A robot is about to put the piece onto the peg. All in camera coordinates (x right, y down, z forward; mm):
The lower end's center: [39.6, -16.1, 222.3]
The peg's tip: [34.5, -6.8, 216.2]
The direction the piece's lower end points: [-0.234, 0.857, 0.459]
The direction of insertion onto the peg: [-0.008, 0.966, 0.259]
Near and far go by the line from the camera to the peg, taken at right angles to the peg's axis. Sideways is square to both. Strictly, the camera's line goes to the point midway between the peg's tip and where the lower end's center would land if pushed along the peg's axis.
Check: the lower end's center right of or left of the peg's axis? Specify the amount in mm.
right, 3.6 mm

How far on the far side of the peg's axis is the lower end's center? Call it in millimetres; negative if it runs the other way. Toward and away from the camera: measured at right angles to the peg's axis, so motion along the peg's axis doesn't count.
+9.1

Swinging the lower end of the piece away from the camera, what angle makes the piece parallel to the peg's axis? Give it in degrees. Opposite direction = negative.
-11

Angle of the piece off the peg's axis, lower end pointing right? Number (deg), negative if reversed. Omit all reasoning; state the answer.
-15
